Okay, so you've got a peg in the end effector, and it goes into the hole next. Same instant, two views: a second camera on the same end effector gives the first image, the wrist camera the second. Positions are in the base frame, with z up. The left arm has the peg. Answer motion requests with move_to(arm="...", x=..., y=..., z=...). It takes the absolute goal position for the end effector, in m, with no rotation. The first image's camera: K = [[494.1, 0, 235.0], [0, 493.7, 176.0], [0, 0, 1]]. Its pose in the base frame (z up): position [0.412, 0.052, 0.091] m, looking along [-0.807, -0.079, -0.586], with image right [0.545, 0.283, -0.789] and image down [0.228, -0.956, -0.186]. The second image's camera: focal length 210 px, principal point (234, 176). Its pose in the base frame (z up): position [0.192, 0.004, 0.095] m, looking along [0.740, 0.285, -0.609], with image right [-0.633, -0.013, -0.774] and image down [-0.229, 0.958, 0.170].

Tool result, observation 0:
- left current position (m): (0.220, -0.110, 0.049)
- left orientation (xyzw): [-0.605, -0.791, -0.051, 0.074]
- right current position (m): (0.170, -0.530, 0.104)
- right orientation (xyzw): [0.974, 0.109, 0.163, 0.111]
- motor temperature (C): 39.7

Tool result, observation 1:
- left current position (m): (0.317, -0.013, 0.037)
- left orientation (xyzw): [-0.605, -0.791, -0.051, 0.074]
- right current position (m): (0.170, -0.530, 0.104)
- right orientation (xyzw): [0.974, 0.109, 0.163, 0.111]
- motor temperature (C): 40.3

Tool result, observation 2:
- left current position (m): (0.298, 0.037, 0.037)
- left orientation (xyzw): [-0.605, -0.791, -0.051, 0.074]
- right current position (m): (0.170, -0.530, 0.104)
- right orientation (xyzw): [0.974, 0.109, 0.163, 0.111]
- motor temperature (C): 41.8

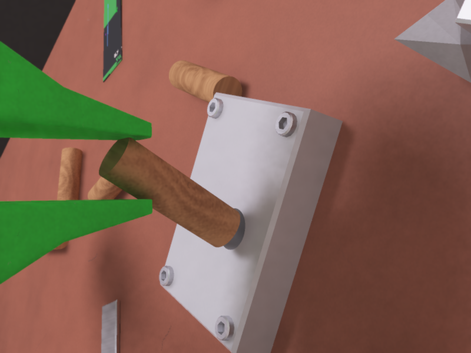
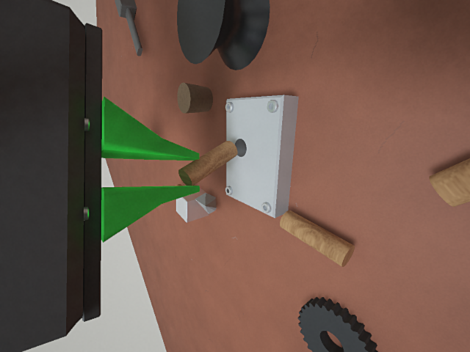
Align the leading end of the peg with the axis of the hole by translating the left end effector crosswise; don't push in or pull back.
move_to(arm="left", x=0.294, y=0.036, z=0.037)
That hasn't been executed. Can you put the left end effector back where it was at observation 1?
move_to(arm="left", x=0.317, y=-0.013, z=0.037)
